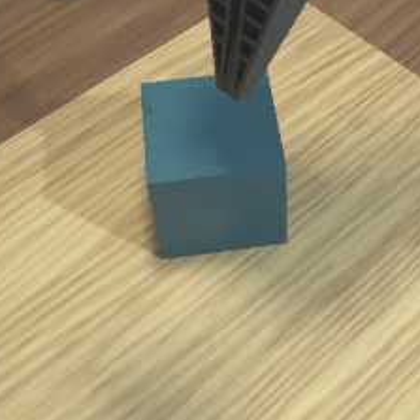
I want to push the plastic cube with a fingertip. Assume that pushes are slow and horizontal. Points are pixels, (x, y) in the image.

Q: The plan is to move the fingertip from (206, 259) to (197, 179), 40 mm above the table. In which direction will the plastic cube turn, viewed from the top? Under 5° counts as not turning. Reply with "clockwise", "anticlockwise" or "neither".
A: clockwise
